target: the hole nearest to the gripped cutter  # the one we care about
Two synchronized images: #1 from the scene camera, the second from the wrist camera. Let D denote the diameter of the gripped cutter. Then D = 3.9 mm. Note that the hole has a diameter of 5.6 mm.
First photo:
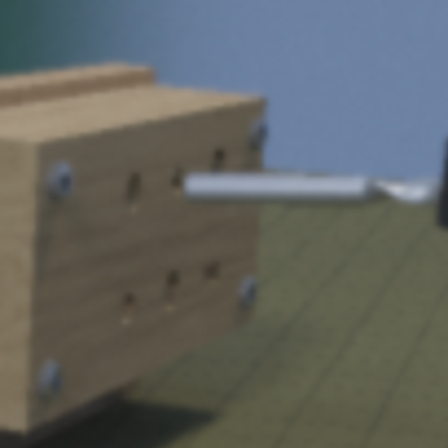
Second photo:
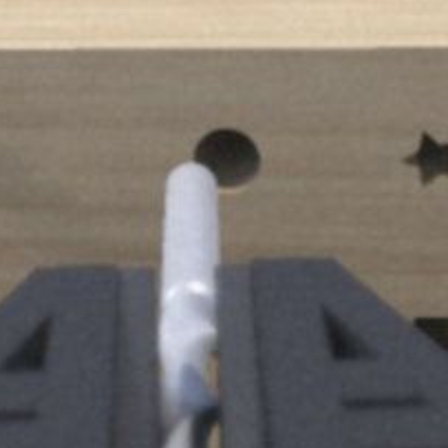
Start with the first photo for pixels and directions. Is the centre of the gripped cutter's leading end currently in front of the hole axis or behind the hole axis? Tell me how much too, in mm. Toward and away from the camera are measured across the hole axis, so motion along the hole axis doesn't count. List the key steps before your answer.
The first photo: leading end at (187, 189), hole at (134, 192)
The second photo: leading end at (191, 186), hole at (226, 160)
Let g be the gap along the axis, d the offset away from the first photo's camera, and s the offset downward in the first photo
s ≈ -1.1 mm
In the first photo it looks 7.3 mm out along the axis: 0.93 g + 0.37 d = 7.3
In the second photo it looks -2.4 mm across the axis (right is positive): 1.0 d = -2.4
Solving: g = 8.8 mm, d = -2.4 mm
Answer: in front, 2.4 mm
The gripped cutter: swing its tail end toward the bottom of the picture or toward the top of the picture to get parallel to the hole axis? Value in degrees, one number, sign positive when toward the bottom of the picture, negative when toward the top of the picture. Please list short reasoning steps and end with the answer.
Leading end at (187, 189)
30 mm back along its center line: (401, 191)
If it were straight, that would be at (397, 213)
The difference has a component of 22.3 px toward the top of the picture
At about 7.57 px/mm, that's 22.3 / 7.57 = 2.9 mm
Its tail end leans asin(2.9 / 30) = 6° that way, so its leading end points toward the bottom of the picture
Answer: 6
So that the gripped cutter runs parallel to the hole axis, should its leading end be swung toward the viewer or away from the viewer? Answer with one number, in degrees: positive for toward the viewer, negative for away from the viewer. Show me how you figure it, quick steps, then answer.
If it were straight, the gripped cutter would be seen about 69° from end-on
It's seen about 73° from end-on
Its tail end leans 73 - 69 = 4° away from the viewer, so its leading end points toward the viewer
Answer: -4
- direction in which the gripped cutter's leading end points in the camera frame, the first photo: [-0.97, -0.03, 0.25]
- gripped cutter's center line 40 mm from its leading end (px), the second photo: (191, 418)
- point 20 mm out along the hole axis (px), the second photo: (212, 269)
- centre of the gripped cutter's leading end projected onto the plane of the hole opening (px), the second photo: (198, 143)
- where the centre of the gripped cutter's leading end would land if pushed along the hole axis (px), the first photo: (128, 183)
